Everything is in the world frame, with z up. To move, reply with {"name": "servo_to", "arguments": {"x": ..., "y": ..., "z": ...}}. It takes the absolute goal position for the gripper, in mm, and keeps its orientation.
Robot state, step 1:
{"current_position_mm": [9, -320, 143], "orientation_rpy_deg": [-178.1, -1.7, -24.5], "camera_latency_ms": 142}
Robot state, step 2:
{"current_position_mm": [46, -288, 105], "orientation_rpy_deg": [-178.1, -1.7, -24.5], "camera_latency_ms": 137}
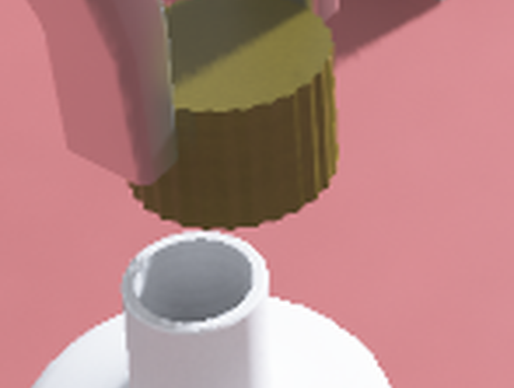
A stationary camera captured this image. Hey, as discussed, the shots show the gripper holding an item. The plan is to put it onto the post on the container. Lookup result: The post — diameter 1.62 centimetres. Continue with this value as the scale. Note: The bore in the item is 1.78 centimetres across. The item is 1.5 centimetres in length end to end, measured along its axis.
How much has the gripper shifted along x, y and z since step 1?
[37, 32, -38]

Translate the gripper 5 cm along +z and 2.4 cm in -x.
{"name": "servo_to", "arguments": {"x": 22, "y": -288, "z": 155}}

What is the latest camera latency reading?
137 ms

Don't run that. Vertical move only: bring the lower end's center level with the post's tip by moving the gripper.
{"name": "servo_to", "arguments": {"x": 46, "y": -288, "z": 94}}
